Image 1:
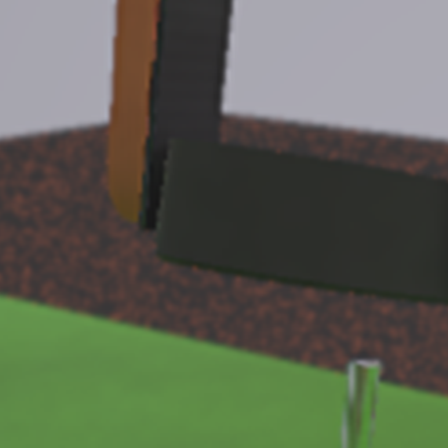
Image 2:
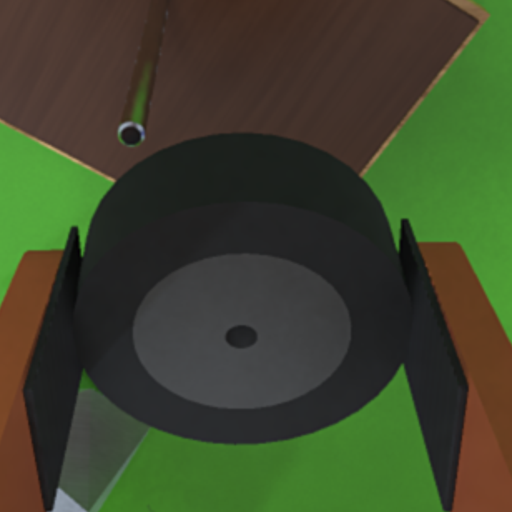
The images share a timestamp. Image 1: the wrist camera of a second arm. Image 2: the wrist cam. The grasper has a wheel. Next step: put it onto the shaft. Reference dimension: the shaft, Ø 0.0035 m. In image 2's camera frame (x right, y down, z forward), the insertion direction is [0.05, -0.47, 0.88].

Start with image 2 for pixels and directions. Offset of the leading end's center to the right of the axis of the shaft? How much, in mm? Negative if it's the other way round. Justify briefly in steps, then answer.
Leading end at (237, 257), shaft at (131, 135)
Gap along the axis ≈ 4.7 mm
Pushed straight on, it lands at (236, 238)
Its miss has a component of 113.8 px to the right
Scale that way ≈ 7.52 px/mm
Offset = 113.8 / 7.52 = 15.1 mm
Final answer: 15.1

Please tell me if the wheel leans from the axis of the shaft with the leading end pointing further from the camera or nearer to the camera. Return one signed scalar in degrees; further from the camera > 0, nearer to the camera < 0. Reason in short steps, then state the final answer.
If it were straight, the wheel would be seen about 34° from end-on
It's seen about 41° from end-on
Its tail end leans 41 - 34 = 7° further from the camera, so its leading end points nearer to the camera
Final answer: -7

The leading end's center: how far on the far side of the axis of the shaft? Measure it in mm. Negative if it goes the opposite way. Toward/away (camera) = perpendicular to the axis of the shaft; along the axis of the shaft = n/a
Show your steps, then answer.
Image 2: leading end at (237, 257), shaft at (131, 135)
Image 1: leading end at (320, 281), shaft at (365, 358)
Let g be the gap along the axis, d the offset away from image 2's camera, and s the offset to the right in image 2
s ≈ 15.1 mm
In image 2 it looks 12.6 mm out along the axis: 0.44 g + 0.89 d - 0.14 s = 12.6
In image 1 it looks 8.8 mm out along the axis: 0.98 g + 0.19 d + 0.1 s = 8.8
Solving: g = 4.7 mm, d = 14.2 mm
Final answer: 14.2
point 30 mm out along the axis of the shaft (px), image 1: (398, 88)
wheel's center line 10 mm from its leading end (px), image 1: (332, 201)
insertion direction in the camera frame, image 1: [-0.14, 0.98, 0.15]
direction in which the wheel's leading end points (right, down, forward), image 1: [-0.15, 0.99, 0.03]
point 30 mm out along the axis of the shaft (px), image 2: (102, 267)
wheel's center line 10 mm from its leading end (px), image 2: (240, 311)
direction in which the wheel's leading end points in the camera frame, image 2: [0.02, -0.58, 0.82]
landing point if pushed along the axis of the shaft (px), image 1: (316, 318)

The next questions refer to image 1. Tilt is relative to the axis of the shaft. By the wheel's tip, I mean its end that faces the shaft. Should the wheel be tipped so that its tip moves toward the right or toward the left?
Its tip should move toward the right.

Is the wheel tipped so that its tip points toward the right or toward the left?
Its tip points toward the left.
